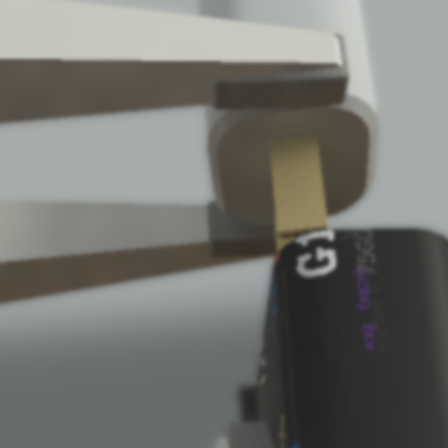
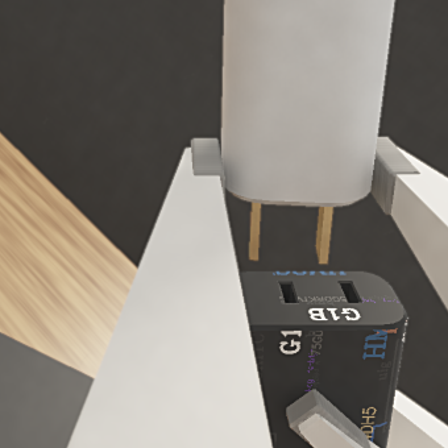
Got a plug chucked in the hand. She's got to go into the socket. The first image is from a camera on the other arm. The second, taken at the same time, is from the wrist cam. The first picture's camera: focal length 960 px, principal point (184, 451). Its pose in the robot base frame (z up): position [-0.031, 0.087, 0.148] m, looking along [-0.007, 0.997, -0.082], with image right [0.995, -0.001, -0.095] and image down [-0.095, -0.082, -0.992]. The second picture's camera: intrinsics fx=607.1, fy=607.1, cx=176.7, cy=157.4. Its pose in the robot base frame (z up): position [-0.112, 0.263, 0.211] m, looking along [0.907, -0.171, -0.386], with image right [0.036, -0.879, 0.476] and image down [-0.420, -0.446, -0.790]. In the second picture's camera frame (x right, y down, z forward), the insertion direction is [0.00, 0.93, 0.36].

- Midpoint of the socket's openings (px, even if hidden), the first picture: (362, 305)
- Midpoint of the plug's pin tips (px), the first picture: (303, 263)
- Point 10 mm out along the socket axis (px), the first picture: (355, 237)
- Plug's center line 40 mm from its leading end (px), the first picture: (279, 42)
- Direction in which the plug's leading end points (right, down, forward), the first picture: [0.04, 0.91, -0.41]
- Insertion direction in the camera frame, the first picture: [0.02, 0.91, -0.41]
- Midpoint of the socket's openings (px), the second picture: (318, 291)
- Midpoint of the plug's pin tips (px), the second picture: (287, 254)
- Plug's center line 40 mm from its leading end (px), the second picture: (302, 45)
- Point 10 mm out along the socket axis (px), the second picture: (322, 249)
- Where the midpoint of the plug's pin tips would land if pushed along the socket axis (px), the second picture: (283, 307)
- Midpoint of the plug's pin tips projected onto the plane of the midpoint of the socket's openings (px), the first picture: (310, 341)

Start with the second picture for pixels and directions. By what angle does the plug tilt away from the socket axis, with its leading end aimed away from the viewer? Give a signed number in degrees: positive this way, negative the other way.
1.2

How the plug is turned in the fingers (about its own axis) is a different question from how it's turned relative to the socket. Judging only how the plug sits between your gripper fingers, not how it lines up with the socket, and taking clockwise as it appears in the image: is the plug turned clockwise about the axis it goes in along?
Yes

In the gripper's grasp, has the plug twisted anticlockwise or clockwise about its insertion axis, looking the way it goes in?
Clockwise

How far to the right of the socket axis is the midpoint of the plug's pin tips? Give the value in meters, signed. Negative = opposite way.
-0.0067

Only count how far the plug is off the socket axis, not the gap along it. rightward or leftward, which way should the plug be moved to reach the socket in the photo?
rightward

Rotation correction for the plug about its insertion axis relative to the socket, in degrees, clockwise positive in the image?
-6.7

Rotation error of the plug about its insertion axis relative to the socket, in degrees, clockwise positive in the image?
+6.7

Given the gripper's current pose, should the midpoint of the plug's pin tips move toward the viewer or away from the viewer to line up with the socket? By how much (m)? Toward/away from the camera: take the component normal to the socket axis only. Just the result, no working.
Away, 0.0072 m

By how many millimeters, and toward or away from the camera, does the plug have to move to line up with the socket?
7.2 mm away from the camera.

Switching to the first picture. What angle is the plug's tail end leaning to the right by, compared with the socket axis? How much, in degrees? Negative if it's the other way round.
-1.2
